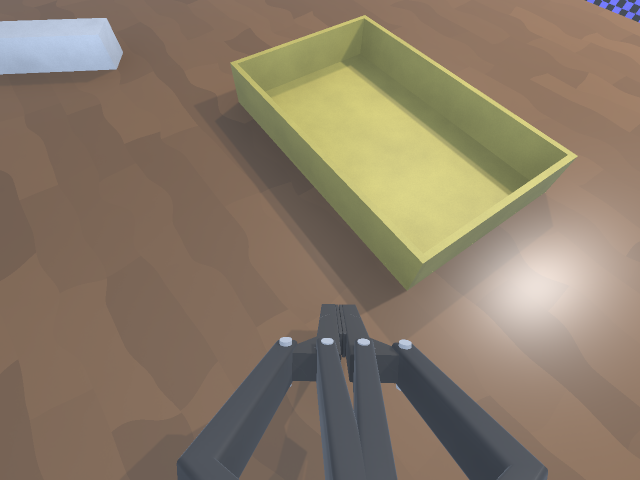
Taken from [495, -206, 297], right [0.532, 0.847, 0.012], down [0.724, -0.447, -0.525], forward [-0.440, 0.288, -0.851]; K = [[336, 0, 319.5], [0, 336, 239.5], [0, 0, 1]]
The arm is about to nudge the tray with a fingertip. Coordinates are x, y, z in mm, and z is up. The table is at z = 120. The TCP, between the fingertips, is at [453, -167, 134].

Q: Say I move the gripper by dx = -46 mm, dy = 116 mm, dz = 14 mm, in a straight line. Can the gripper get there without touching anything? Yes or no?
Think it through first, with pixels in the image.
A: Path of the gripper's tip: [338, 314] to [451, 152]
Height above the table: 14 mm to 28 mm
After 37 mm, a finger hits the tray at [393, 249].
Answer: No
